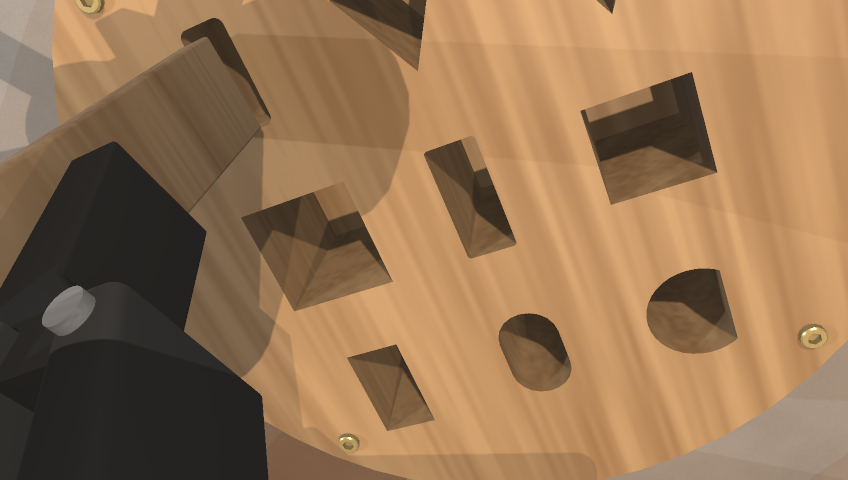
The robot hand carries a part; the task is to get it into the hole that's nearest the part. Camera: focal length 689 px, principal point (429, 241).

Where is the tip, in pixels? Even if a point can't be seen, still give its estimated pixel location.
(220, 90)
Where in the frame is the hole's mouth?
(226, 78)
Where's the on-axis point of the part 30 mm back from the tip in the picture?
(161, 141)
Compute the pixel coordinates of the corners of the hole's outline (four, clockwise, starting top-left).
(177, 33), (218, 14), (274, 122), (234, 137)
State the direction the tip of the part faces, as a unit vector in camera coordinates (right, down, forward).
[0.09, -0.50, 0.86]
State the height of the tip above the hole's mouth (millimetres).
3.1 mm
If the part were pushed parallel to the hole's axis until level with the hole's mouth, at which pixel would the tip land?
(225, 86)
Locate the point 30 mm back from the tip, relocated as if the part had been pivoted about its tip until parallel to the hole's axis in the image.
(153, 134)
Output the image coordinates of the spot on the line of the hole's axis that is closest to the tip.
(221, 82)
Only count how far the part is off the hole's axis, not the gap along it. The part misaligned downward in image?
Yes
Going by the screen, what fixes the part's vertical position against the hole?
Bring it higher
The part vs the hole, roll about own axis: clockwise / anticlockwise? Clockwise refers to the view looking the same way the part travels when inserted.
Anticlockwise
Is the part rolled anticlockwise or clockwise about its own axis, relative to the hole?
Anticlockwise
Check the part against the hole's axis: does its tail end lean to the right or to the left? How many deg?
Right, 2.4°
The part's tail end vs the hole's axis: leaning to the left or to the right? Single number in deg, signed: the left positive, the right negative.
-2.4
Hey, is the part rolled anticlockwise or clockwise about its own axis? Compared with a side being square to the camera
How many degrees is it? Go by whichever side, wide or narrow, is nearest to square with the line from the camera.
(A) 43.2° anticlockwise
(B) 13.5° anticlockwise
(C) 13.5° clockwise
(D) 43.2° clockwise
C
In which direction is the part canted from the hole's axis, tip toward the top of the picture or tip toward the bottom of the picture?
Up
